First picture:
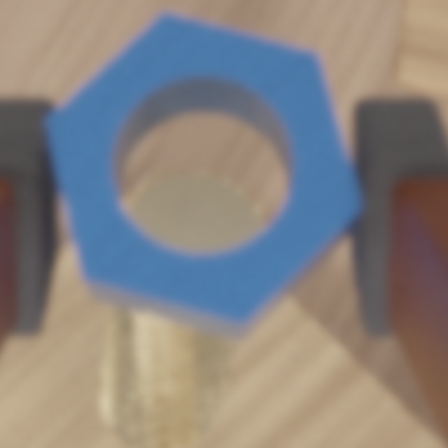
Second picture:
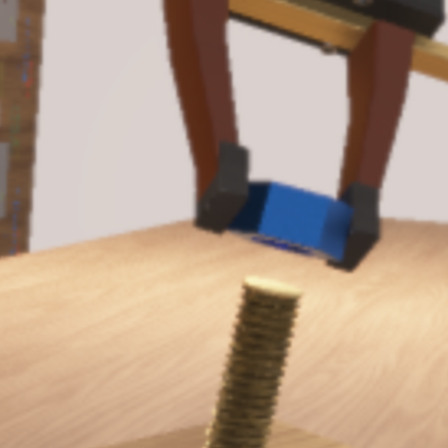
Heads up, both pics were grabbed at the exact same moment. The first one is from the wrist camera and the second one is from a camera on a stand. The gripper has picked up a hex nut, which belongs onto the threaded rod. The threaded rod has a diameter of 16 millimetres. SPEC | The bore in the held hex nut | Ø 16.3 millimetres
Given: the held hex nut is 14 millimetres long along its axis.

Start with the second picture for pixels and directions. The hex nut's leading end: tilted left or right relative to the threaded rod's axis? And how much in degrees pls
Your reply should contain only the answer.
left, 1°

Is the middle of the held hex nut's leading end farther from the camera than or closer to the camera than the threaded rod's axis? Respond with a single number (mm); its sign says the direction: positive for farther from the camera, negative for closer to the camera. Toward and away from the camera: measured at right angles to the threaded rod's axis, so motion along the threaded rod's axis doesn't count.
0

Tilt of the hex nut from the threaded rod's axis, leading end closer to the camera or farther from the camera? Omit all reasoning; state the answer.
closer

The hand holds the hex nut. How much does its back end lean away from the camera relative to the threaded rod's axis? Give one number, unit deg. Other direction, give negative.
14
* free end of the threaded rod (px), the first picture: (194, 237)
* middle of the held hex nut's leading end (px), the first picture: (204, 193)
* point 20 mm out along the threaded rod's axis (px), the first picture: (214, 150)
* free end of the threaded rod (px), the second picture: (273, 286)
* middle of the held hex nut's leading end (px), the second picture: (283, 246)
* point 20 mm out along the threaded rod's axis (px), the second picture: (292, 208)
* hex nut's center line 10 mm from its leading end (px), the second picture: (293, 207)
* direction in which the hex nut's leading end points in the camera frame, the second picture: [-0.25, 0.96, -0.12]
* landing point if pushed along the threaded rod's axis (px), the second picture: (273, 286)
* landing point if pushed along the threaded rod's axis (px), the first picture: (194, 235)
